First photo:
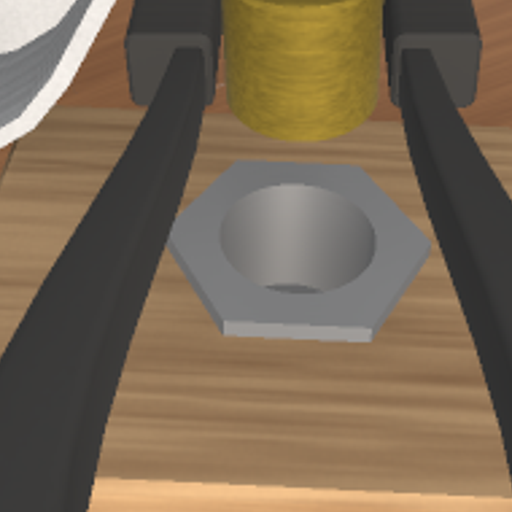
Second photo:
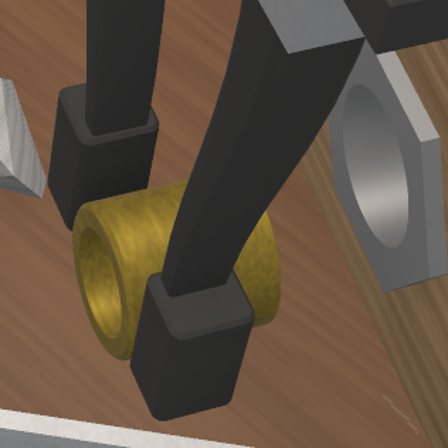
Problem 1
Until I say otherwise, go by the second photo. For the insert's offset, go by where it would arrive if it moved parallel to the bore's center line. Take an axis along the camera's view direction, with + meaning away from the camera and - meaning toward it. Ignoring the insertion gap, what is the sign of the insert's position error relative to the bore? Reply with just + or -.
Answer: +

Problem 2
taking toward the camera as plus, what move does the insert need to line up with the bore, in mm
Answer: +8 mm

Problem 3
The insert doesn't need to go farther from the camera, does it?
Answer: No, it doesn't.

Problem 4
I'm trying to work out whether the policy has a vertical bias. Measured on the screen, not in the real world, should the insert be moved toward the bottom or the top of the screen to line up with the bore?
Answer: Top

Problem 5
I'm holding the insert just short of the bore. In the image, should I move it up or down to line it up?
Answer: up

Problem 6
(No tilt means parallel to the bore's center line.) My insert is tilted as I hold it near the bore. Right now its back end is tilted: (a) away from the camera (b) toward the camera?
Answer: b
